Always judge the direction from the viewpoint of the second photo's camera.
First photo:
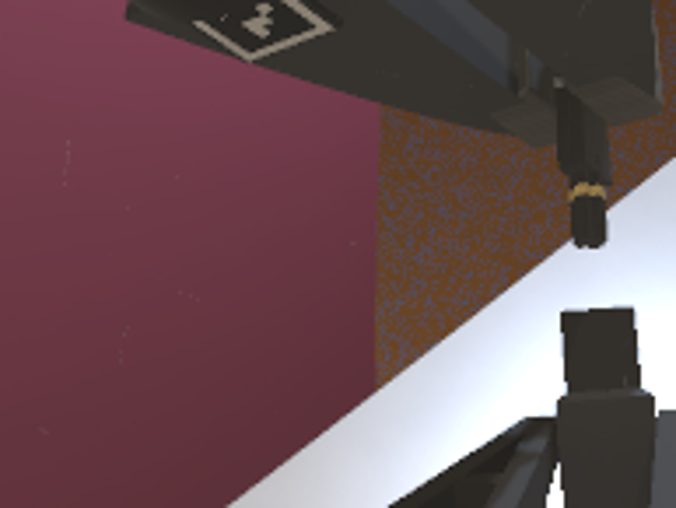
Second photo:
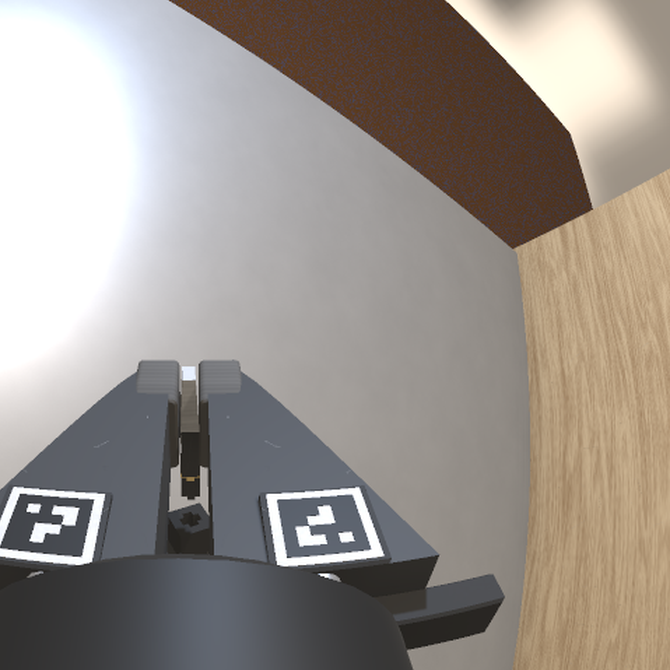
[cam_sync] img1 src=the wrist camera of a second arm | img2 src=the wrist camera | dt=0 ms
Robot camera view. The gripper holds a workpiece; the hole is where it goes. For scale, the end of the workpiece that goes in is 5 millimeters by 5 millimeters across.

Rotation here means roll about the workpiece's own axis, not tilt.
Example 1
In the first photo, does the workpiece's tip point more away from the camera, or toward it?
toward
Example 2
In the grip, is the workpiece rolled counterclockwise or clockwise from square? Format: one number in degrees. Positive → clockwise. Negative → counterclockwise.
-2
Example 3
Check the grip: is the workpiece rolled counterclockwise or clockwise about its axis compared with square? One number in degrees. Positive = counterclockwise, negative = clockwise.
2
